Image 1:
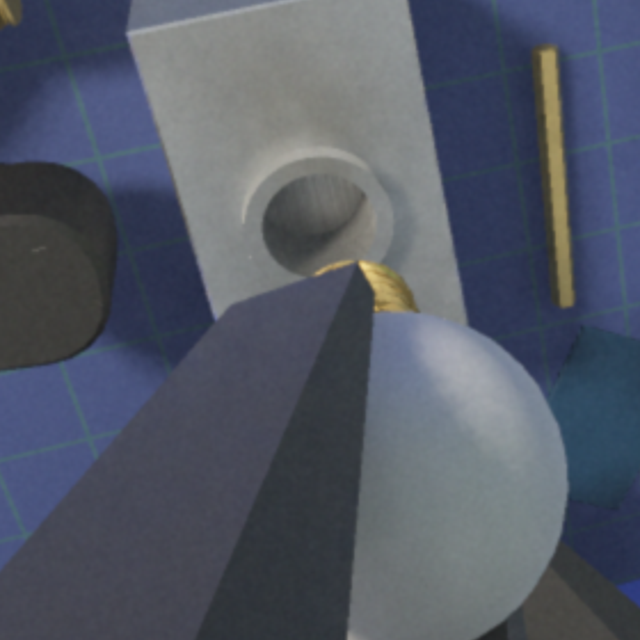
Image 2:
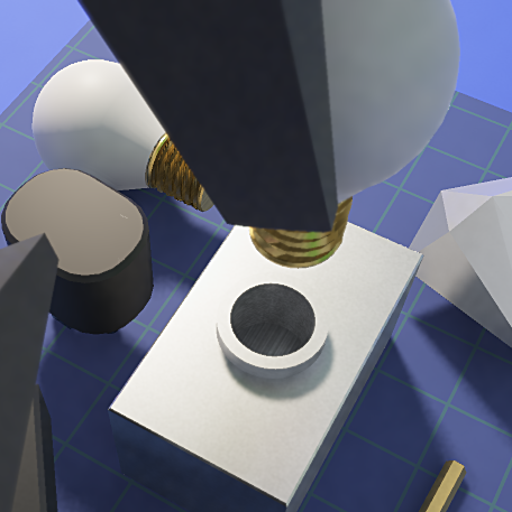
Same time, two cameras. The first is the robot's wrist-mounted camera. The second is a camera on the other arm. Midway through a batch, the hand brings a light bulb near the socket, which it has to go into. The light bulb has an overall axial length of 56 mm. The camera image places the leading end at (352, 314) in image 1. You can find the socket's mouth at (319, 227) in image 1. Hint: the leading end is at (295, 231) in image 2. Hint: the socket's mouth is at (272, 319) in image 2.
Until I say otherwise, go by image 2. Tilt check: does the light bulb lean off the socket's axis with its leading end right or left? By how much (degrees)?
0.0°
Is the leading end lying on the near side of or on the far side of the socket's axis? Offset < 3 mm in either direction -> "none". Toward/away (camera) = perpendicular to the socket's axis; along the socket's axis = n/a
none
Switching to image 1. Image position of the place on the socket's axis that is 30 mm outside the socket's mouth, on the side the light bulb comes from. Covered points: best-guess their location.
(341, 316)
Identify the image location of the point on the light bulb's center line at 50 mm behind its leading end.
(416, 554)
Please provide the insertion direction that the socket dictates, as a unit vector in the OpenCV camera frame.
[-0.23, -0.45, 0.87]
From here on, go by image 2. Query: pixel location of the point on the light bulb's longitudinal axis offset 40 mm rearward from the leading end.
(325, 54)
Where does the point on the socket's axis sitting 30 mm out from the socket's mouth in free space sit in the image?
(285, 233)
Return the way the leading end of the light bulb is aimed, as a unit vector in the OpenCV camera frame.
[0.01, 0.49, 0.87]
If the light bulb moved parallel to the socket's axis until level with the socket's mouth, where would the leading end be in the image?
(280, 320)
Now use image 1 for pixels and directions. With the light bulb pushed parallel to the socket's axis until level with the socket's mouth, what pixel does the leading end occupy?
(328, 222)
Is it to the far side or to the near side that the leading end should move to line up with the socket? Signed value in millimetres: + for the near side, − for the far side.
-0.4
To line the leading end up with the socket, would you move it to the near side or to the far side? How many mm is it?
far side, 0.4 mm
